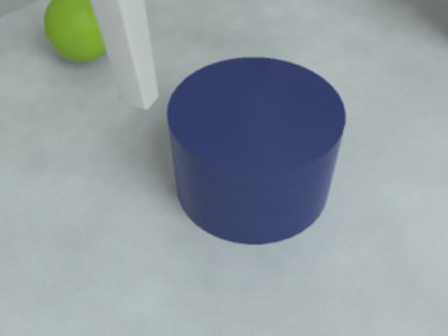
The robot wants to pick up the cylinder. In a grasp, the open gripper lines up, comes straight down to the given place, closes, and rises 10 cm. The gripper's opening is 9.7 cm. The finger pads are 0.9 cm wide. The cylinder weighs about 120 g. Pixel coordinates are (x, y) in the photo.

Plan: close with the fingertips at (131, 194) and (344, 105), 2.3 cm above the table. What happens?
It's held firmly, and lifts cleanly.
